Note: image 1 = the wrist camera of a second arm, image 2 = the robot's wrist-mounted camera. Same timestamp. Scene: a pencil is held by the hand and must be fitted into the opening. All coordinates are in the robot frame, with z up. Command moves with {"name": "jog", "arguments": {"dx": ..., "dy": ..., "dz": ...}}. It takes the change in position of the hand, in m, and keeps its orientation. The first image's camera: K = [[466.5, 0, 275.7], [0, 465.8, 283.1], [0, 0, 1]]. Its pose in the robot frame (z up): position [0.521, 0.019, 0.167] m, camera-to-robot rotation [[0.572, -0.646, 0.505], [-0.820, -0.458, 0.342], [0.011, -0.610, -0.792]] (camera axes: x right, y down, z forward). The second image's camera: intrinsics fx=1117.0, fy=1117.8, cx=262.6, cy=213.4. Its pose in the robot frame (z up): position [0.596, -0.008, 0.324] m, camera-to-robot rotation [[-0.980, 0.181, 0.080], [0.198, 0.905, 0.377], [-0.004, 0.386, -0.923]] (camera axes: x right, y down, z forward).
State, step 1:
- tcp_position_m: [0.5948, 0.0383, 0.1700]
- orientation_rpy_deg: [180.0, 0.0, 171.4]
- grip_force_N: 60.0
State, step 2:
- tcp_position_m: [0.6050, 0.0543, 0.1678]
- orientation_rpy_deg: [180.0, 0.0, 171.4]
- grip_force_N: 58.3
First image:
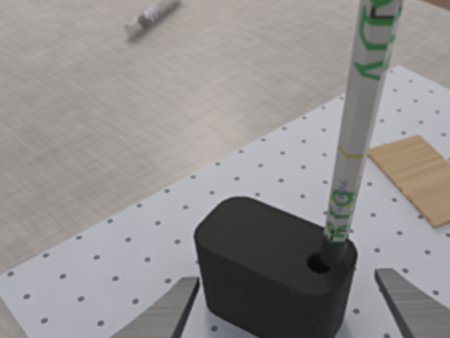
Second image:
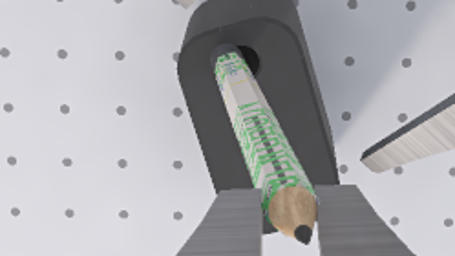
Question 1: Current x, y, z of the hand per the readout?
[0.6050, 0.0543, 0.1678]

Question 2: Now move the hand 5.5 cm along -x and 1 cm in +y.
{"name": "jog", "arguments": {"dx": -0.0550, "dy": 0.0100, "dz": 0.0000}}

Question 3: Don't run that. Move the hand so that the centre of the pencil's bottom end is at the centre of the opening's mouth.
{"name": "jog", "arguments": {"dx": -0.0037, "dy": 0.0022, "dz": -0.0006}}

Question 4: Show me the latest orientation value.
[180.0, 0.0, 171.4]
